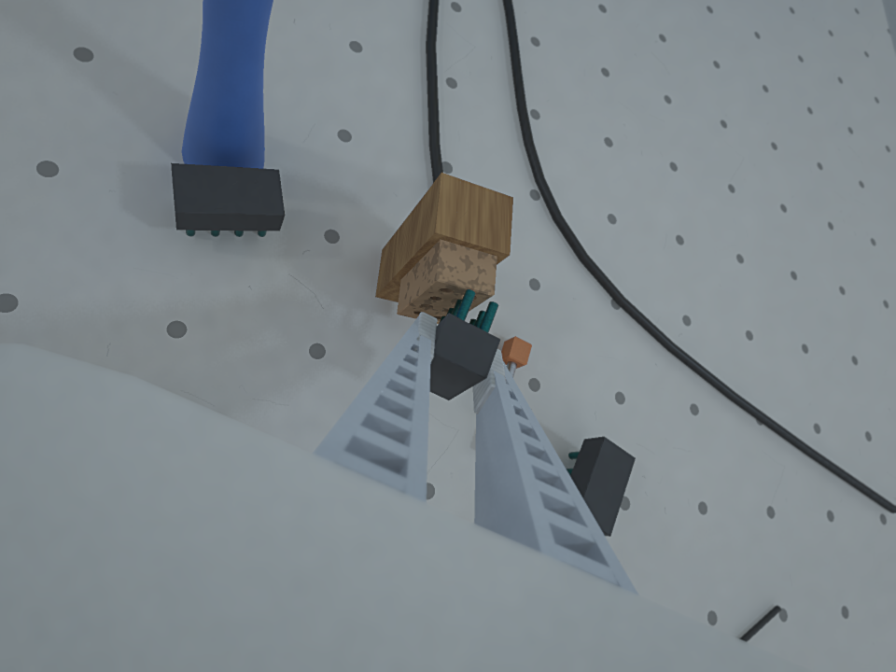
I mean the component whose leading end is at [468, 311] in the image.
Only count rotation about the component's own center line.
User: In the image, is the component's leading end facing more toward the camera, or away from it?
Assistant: away
